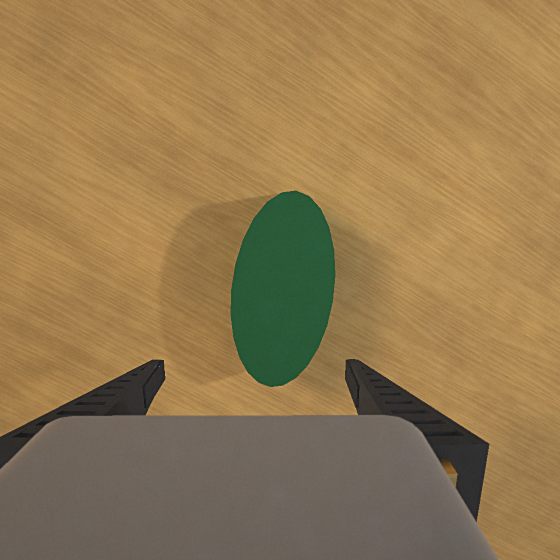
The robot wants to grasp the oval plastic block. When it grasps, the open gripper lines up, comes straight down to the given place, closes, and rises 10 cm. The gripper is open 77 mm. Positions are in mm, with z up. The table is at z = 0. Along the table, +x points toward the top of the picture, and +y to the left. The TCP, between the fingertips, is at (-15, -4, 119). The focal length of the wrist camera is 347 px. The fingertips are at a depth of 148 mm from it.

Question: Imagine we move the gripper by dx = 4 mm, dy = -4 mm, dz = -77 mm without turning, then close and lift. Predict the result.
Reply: The fingers miss it, and close on air.

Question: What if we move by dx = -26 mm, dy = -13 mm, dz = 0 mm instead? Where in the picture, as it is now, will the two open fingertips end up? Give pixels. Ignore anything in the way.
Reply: (198, 422) and (371, 421)

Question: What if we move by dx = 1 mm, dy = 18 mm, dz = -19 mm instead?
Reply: (140, 347) and (301, 347)

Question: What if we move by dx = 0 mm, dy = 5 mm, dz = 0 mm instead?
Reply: (152, 369) and (333, 369)

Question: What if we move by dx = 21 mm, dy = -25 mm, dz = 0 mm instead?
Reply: (220, 322) and (406, 321)

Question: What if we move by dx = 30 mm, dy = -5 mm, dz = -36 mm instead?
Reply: (192, 280) and (344, 280)

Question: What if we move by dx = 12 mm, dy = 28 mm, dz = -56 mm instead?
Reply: (145, 303) and (279, 303)

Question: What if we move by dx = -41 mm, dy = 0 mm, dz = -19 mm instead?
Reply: (183, 424) and (334, 424)

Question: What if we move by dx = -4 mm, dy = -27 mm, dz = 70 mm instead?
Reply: (184, 531) and (514, 529)
